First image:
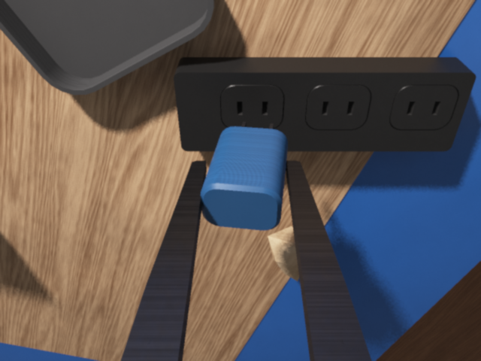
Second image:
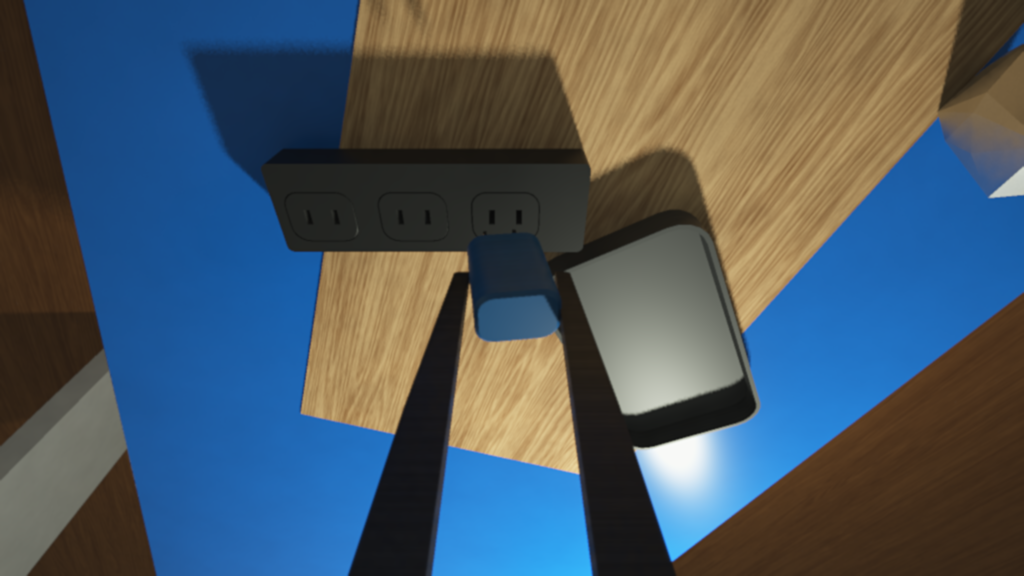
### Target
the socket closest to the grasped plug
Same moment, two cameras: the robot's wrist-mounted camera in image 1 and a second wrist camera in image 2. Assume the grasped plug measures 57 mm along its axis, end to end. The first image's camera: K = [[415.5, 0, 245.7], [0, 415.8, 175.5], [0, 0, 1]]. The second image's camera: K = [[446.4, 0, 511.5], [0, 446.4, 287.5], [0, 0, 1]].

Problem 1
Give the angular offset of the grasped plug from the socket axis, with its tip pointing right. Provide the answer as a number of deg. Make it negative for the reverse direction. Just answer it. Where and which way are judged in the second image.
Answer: -7.7
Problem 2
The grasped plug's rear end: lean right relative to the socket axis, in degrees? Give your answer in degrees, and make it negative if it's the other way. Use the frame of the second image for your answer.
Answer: 7.7
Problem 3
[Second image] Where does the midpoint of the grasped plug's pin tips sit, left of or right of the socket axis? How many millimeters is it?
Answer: 2.5 mm left
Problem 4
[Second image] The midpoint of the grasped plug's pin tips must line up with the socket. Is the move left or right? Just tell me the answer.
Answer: right
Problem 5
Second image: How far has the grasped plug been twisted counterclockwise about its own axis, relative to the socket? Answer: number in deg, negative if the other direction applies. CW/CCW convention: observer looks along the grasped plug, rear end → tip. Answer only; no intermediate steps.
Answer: 0.0
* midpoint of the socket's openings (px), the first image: (252, 108)
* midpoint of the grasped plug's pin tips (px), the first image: (258, 128)
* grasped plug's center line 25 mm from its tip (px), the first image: (251, 158)
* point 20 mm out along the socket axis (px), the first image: (252, 128)
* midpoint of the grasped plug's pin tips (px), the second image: (499, 236)
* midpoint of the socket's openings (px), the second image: (505, 217)
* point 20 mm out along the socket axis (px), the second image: (504, 238)
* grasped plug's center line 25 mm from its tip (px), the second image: (506, 267)
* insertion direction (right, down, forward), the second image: [0.00, -0.59, 0.81]
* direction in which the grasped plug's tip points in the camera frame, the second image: [-0.13, -0.57, 0.81]
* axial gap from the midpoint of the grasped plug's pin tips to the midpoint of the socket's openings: 18.7 mm
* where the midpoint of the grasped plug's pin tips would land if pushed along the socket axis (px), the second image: (500, 216)
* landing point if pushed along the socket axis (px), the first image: (257, 109)
